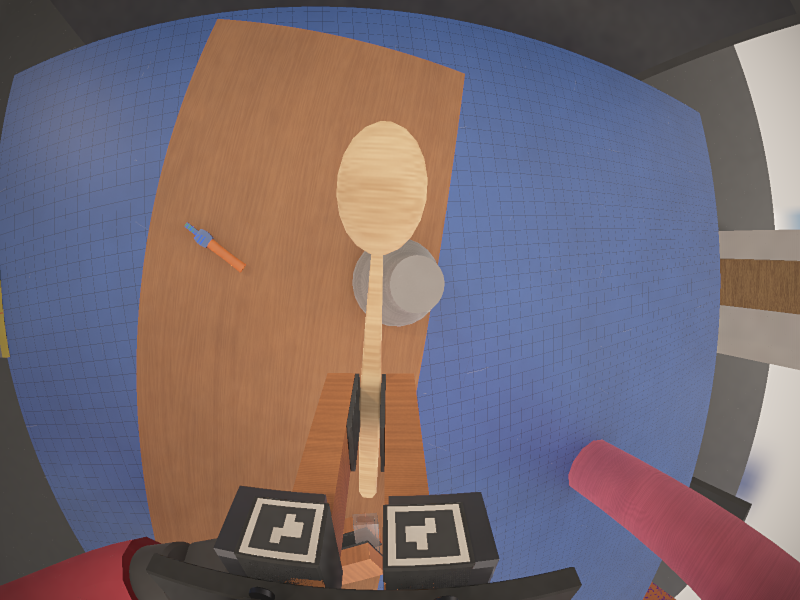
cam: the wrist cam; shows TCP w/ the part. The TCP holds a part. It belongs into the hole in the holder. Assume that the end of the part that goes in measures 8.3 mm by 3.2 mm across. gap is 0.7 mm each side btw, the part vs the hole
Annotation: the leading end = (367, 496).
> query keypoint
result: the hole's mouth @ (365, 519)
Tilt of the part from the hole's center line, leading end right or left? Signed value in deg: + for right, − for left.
-3
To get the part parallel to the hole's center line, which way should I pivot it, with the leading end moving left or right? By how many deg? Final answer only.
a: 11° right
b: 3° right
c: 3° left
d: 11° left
b
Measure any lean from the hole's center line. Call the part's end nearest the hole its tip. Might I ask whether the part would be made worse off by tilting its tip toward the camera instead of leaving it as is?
No
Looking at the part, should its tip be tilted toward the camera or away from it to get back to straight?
toward
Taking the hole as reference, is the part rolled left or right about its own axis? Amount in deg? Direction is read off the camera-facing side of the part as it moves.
left, 11°
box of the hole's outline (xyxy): [355, 515, 374, 522]
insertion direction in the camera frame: [-0.01, 0.95, 0.31]
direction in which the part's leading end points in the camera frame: [-0.07, 0.94, 0.34]
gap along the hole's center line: 18.6 mm
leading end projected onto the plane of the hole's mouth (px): (369, 519)
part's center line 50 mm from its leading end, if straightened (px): (362, 413)
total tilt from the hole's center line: 4°
